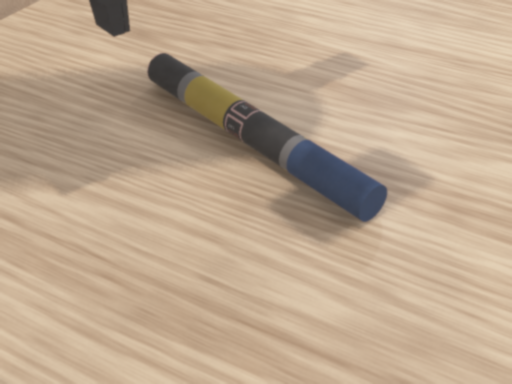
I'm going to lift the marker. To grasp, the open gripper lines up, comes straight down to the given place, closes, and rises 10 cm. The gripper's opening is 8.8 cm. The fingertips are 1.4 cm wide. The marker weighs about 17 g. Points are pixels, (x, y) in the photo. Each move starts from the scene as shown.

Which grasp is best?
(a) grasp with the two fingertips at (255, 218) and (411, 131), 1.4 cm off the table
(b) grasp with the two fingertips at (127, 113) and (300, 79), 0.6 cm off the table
(b)

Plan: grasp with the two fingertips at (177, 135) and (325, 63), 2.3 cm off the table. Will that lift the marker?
No

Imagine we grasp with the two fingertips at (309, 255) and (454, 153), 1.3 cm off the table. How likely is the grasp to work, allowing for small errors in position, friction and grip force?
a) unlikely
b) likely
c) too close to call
c
